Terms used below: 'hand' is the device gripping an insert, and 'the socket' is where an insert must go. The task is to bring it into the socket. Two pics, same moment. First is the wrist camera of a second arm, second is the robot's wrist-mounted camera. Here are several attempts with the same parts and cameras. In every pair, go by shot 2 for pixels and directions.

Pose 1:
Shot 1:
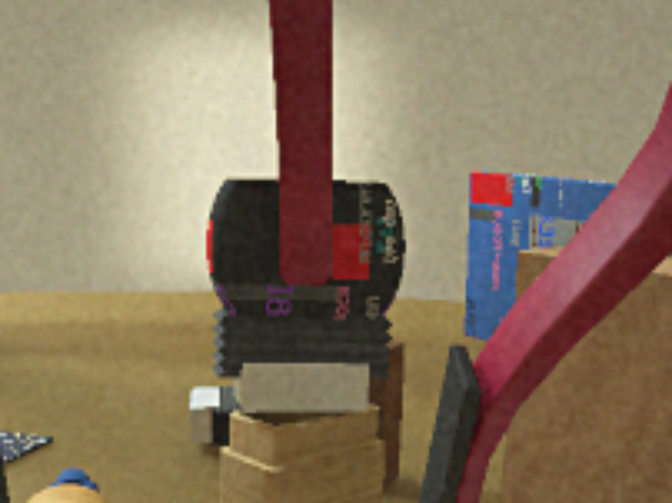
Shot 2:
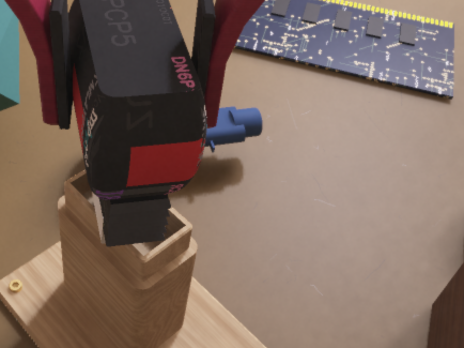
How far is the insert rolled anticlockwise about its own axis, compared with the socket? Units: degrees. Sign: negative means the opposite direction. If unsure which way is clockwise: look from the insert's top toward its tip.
-30
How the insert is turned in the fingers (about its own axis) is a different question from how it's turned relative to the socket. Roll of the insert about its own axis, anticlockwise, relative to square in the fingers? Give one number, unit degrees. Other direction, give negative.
+12
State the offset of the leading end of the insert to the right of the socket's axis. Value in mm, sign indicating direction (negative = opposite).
-2.0
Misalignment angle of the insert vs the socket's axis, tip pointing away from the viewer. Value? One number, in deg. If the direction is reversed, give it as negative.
+1
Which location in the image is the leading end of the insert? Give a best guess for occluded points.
(118, 196)
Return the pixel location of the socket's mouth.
(126, 203)
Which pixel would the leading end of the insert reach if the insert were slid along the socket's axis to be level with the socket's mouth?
(118, 199)

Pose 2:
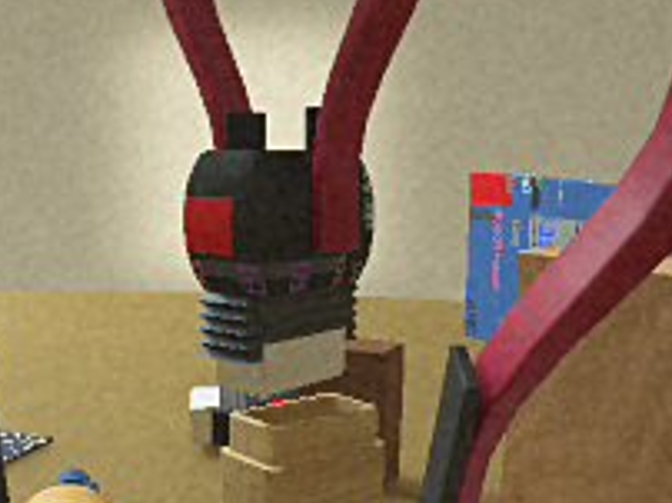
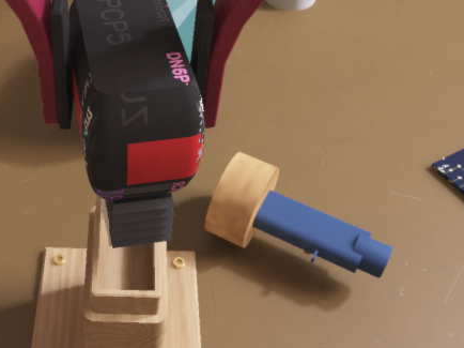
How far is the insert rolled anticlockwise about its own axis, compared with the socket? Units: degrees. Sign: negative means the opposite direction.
+11
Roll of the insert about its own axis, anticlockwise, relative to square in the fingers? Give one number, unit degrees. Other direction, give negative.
+11
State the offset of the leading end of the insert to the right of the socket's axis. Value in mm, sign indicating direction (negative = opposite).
-0.1
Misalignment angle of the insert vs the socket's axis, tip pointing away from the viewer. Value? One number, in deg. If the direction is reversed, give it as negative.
0
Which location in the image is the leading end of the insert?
(127, 198)
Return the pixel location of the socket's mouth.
(126, 239)
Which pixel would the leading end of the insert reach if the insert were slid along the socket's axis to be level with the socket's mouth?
(126, 217)

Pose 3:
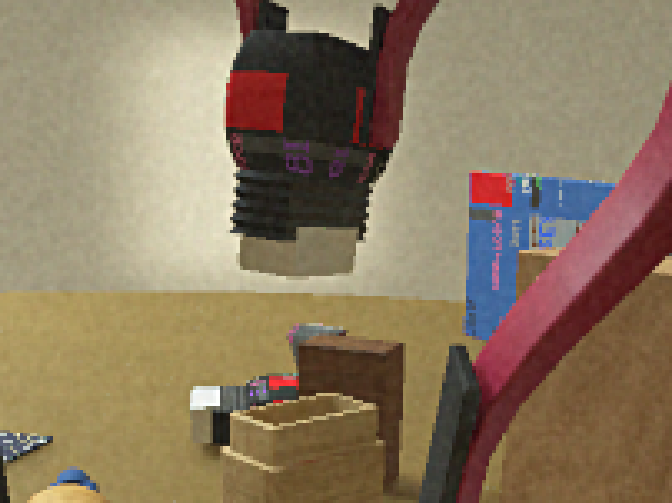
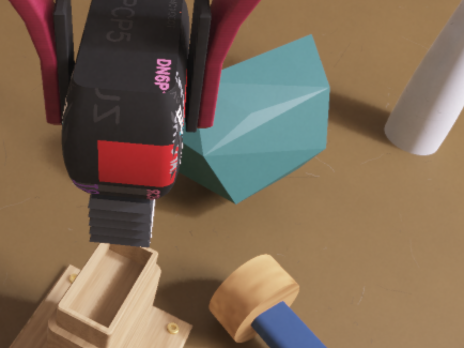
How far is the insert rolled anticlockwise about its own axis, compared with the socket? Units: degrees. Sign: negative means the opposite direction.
+20
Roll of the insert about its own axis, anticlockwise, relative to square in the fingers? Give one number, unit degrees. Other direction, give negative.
-5
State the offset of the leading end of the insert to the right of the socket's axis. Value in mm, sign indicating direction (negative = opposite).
+1.2
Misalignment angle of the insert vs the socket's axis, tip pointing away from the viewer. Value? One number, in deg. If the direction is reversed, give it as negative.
+4
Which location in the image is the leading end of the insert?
(128, 198)
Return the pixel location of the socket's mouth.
(109, 277)
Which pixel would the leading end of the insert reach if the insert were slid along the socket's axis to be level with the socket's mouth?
(115, 273)

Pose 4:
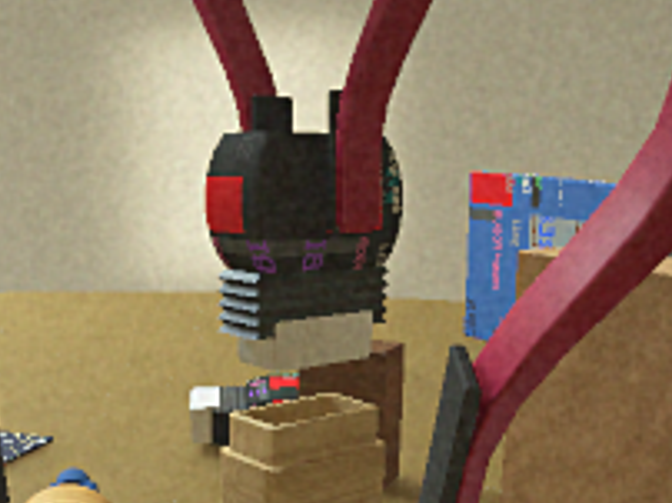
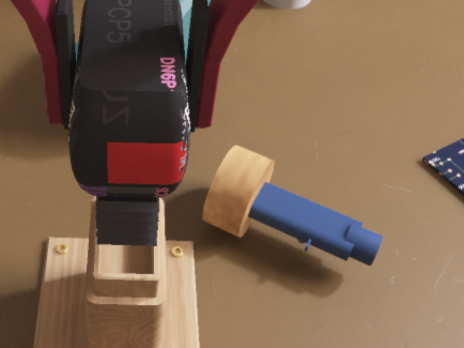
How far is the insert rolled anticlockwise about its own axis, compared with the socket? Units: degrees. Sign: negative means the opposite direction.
0
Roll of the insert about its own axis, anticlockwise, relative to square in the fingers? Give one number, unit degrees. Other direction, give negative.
0
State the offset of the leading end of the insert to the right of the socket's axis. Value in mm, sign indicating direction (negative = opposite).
0.0
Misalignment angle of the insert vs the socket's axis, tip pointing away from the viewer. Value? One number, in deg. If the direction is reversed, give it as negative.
0
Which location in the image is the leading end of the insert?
(127, 198)
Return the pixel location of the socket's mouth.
(127, 226)
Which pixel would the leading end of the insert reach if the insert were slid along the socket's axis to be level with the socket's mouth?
(127, 226)
